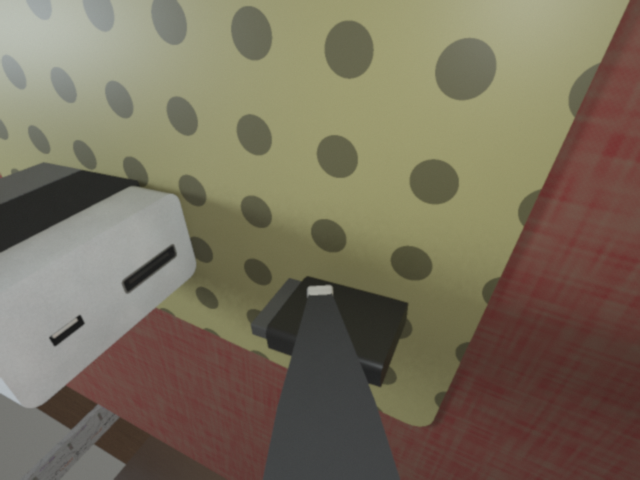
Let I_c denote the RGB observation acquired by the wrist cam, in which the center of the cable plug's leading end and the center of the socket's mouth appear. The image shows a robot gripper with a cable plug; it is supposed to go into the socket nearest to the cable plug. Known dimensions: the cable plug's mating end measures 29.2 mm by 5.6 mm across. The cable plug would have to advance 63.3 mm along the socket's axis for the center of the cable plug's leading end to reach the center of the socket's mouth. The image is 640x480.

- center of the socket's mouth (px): [151, 267]
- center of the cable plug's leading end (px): [271, 304]
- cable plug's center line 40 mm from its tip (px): [369, 334]
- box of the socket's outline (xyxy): [122, 244, 176, 292]
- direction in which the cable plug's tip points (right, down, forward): [-0.91, -0.20, 0.37]
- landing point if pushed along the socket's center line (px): [151, 267]
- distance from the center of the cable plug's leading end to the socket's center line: 0 mm
